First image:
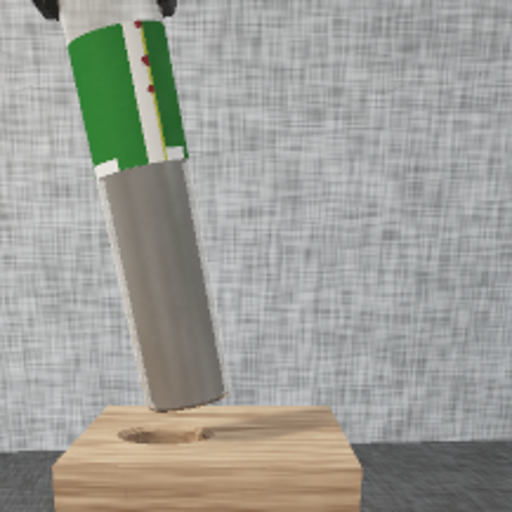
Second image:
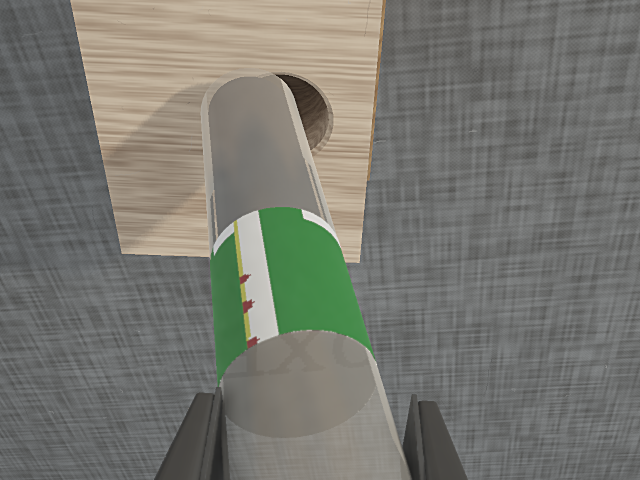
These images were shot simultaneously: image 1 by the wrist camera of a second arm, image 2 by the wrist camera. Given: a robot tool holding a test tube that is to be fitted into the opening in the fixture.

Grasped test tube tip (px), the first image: (189, 402)
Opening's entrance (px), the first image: (165, 434)
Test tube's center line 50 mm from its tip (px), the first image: (149, 204)
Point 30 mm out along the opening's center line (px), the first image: (164, 324)
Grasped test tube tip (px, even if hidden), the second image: (248, 111)
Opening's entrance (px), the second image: (281, 120)
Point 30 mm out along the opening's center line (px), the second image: (272, 184)
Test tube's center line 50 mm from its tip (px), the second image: (271, 233)
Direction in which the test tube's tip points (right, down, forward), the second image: [-0.17, -0.61, 0.78]
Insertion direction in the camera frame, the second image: [0.02, -0.63, 0.78]
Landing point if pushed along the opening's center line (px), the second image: (252, 91)
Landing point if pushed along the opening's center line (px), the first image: (189, 440)

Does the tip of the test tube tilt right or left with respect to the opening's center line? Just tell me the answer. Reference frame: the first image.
Right

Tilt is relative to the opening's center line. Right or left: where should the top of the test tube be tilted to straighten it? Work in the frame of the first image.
right

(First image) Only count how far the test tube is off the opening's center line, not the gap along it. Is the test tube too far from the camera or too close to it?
Too close to the camera, by 8.6 mm.

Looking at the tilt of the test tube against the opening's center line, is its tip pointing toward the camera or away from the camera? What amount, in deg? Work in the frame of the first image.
0 degrees

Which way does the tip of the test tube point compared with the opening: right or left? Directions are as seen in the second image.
Left
